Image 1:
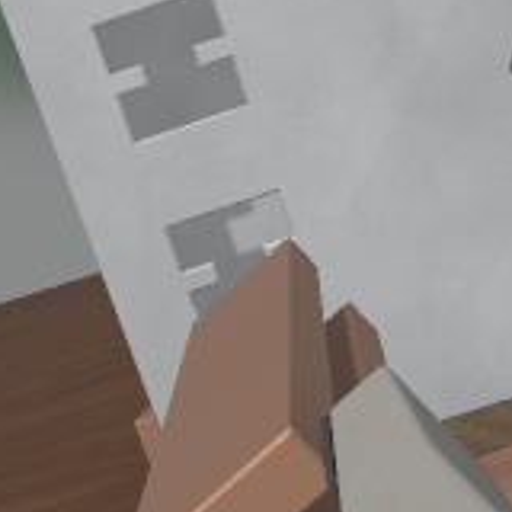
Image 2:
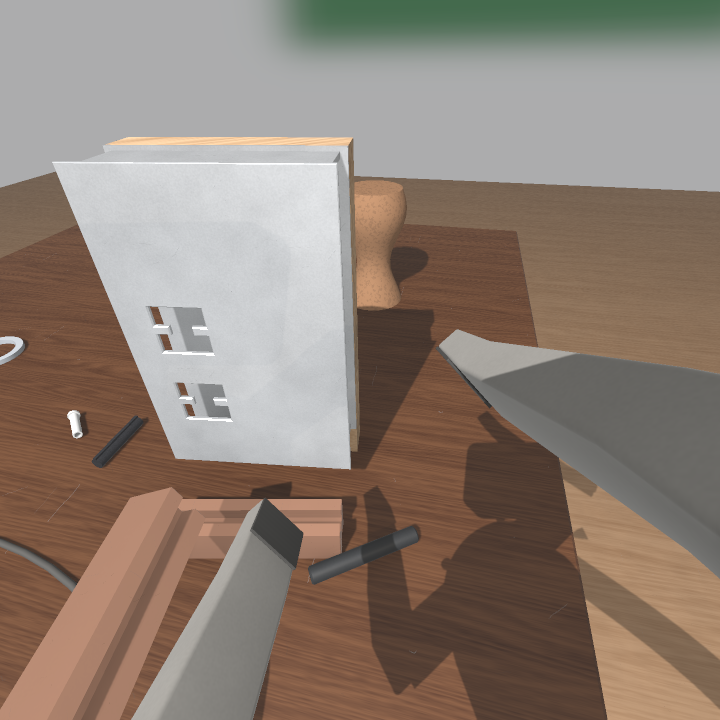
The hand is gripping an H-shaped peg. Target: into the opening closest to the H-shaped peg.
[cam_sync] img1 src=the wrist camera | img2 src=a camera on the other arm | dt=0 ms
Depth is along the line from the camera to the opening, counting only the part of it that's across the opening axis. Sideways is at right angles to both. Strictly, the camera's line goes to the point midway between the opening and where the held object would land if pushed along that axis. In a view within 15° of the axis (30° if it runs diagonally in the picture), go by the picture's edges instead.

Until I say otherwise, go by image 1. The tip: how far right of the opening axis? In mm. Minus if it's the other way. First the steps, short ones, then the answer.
Tip at (285, 326), opening at (241, 264)
Gap along the axis ≈ 64.5 mm
Pushed straight in, it lands at (285, 256)
Its miss has a component of 44.5 px right
Scale that way ≈ 4.44 px/mm
Offset = 44.5 / 4.44 = 10.0 mm
Answer: 10.0

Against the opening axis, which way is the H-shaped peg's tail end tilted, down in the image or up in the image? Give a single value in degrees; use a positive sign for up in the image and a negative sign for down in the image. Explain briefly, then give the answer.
Tip at (285, 326)
50 mm back along its center line: (284, 416)
If it were straight, that would be at (284, 416)
The difference has a component of 0.6 px down in the image
At about 6.96 px/mm, that's 0.6 / 6.96 = 0.1 mm
Its tail end leans asin(0.1 / 50) = 0° that way
Answer: 0

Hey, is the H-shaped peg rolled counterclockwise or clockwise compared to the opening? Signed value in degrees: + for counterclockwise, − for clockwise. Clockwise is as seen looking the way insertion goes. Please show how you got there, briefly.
Across its tip, its midline runs from (239, 367) to (331, 285)
Matched to the opening, that would run from (226, 345) to (344, 307)
So it's rolled about 24° counterclockwise
Answer: 24

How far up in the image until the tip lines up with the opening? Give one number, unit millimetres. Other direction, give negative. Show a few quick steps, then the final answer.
Tip at (285, 326), opening at (241, 264)
Gap along the axis ≈ 64.5 mm
Pushed straight in, it lands at (285, 256)
Its miss has a component of 8.8 px up in the image
Scale that way ≈ 4.36 px/mm
Offset = 8.8 / 4.36 = 2.0 mm
Answer: -2.0

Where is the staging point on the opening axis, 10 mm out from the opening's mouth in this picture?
(239, 273)

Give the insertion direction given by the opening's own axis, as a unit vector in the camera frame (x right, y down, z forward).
[0.00, -0.22, 0.98]

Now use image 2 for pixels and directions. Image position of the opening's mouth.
(203, 402)

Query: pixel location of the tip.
(169, 507)

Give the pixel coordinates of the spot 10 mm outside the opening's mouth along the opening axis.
(196, 415)

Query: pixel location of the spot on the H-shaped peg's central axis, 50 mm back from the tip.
(101, 637)

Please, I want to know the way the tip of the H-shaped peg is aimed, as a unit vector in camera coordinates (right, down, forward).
[0.08, -0.59, 0.80]

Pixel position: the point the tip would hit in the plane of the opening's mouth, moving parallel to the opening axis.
(221, 405)
